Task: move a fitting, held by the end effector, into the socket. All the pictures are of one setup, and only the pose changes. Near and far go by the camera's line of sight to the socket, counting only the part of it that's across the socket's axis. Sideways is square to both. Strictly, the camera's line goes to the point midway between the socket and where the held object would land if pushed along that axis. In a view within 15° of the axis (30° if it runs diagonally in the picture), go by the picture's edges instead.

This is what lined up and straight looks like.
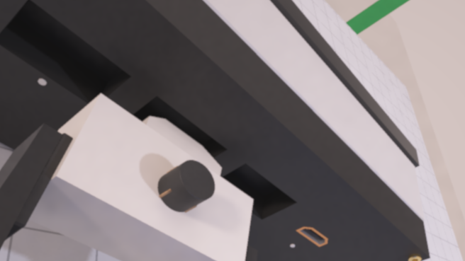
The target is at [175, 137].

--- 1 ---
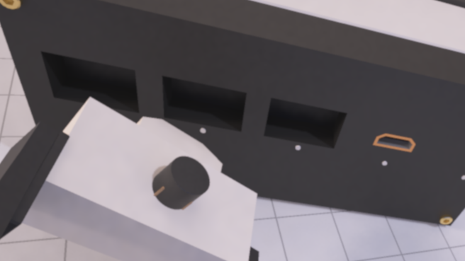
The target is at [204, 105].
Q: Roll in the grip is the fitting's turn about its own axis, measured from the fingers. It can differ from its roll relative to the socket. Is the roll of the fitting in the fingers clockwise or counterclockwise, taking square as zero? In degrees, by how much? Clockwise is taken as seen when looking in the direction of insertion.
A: 6.7° counterclockwise
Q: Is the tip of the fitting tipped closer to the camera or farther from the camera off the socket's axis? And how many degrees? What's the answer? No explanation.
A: 0.0°

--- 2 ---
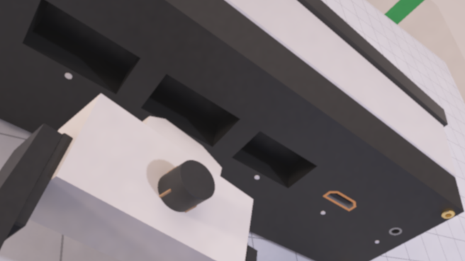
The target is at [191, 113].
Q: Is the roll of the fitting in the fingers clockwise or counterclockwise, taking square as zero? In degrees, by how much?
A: 0.0°
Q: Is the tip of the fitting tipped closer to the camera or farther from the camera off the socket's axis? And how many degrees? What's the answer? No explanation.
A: 0.0°

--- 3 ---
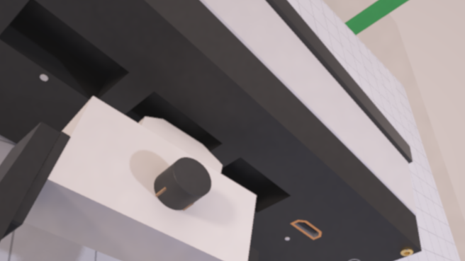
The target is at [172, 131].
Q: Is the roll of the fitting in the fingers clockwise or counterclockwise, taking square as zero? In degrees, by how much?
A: 4.9° counterclockwise
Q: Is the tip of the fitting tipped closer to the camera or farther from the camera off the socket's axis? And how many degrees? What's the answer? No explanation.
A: 0.0°

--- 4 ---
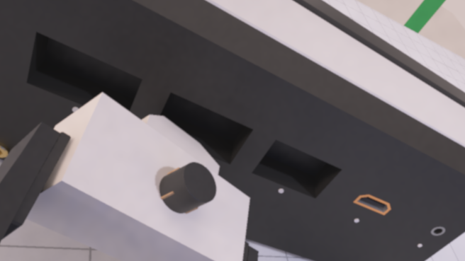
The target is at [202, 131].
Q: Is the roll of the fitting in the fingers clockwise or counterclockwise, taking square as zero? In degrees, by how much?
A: 3.5° clockwise
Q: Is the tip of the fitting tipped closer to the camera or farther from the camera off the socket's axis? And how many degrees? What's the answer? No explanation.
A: 6.2° closer

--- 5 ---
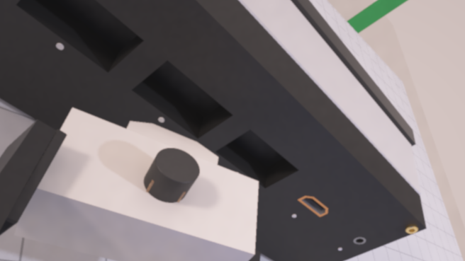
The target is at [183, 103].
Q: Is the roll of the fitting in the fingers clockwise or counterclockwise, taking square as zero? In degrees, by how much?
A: 17.9° counterclockwise
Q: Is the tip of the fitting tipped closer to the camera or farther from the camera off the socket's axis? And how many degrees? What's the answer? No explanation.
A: 3.6° farther

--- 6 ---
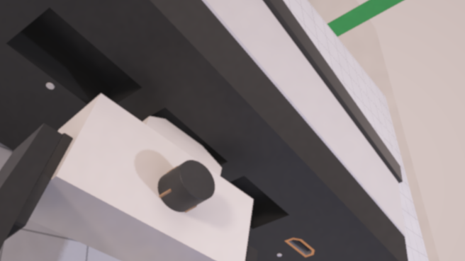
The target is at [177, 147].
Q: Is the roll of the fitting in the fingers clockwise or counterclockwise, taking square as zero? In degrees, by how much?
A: 0.0°
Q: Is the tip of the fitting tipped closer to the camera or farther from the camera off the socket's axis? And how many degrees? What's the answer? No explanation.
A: 0.0°

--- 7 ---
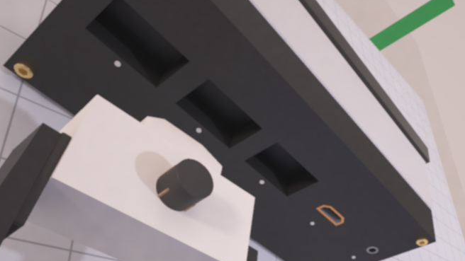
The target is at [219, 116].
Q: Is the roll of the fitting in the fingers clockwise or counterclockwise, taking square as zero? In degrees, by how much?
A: 2.3° counterclockwise
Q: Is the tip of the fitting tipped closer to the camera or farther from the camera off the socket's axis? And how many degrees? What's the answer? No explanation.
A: 0.4° closer
